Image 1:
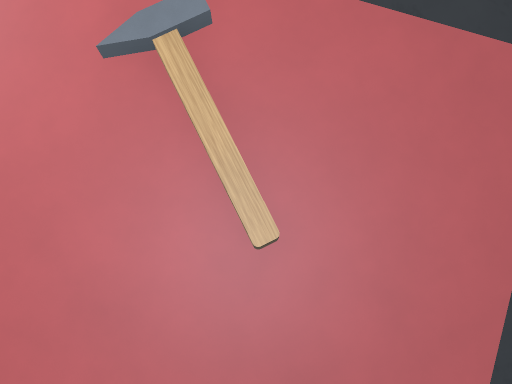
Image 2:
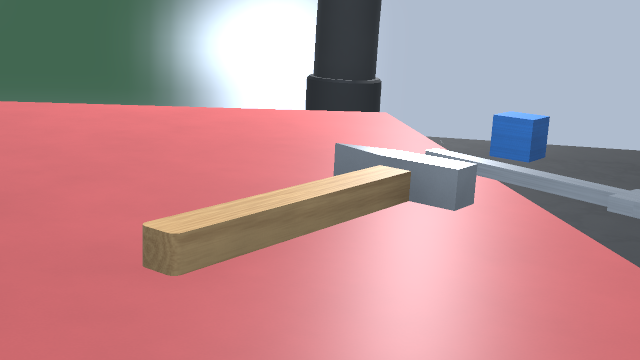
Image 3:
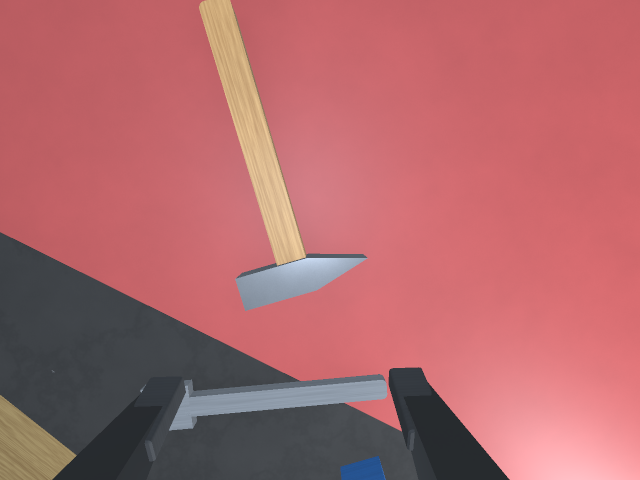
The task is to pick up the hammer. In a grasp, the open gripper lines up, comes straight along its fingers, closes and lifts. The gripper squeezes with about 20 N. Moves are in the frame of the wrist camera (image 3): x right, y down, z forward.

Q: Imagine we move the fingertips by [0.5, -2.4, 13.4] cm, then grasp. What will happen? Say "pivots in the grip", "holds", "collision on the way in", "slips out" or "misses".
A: collision on the way in

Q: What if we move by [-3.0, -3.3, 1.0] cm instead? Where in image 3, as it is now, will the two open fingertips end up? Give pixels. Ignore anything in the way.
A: [107, 275] and [294, 269]

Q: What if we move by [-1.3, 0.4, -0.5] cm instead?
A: [134, 404] and [348, 395]

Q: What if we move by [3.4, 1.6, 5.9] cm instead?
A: [302, 365] and [433, 361]

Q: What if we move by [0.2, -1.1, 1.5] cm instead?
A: [207, 336] and [386, 330]

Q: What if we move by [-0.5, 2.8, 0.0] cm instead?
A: [169, 472] and [373, 463]

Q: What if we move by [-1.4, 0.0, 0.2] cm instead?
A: [144, 382] and [345, 374]

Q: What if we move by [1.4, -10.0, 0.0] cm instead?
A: [228, 66] and [431, 61]

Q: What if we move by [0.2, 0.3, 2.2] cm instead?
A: [212, 367] and [381, 361]
